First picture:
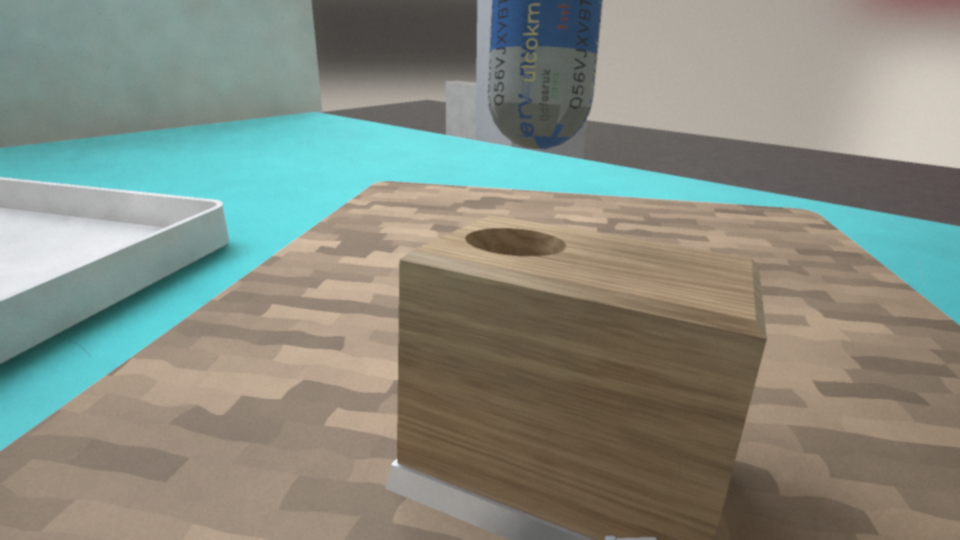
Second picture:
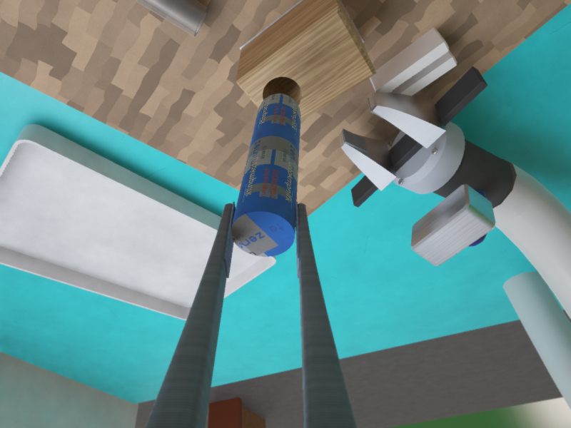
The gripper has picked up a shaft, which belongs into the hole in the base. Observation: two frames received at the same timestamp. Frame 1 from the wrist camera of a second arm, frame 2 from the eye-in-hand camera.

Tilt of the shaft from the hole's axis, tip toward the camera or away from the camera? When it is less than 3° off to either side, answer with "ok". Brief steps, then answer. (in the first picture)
If it were straight, the shaft would be seen about 84° from end-on
It's seen about 88° from end-on
Its tail end leans 88 - 84 = 4° away from the camera, so its tip points toward the camera
Answer: toward
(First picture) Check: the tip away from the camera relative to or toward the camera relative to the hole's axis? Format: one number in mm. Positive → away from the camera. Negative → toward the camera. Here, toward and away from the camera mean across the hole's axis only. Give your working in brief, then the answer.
The first picture: tip at (536, 148), hole at (515, 241)
The second picture: tip at (280, 106), hole at (282, 95)
Let g be the gap along the axis, d the offset away from the first picture's camera, and s the offset to the right in the first picture
s ≈ 2.8 mm
In the first picture it looks 20.7 mm out along the axis: 0.96 g + 0.27 d = 20.7
In the second picture it looks -1.1 mm across the axis (right is positive): -0.81 d + 0.59 s = -1.1
Solving: g = 20.6 mm, d = 3.4 mm
Answer: 3.4
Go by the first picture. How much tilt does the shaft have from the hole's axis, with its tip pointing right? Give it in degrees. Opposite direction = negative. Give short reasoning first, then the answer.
Tip at (536, 148)
20 mm back along its center line: (543, 52)
If it were straight, that would be at (545, 51)
The difference has a component of 2.0 px left
At about 4.76 px/mm, that's 2.0 / 4.76 = 0.4 mm
Its tail end leans asin(0.4 / 20) = 1° that way, so its tip points right
Answer: 1
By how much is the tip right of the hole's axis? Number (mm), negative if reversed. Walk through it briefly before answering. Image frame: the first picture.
Tip at (536, 148), hole at (515, 241)
Gap along the axis ≈ 20.6 mm
Pushed straight in, it lands at (527, 238)
Its miss has a component of 11.9 px right
Scale that way ≈ 4.33 px/mm
Offset = 11.9 / 4.33 = 2.7 mm
Answer: 2.7
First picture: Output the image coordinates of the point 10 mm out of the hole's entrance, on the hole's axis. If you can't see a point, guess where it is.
(519, 197)
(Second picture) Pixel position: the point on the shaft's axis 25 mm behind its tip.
(277, 129)
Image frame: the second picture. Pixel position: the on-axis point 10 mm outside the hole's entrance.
(282, 103)
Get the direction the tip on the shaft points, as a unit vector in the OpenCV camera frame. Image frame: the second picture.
[0.05, -0.67, 0.74]
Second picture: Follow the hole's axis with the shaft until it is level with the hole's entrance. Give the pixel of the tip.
(280, 89)
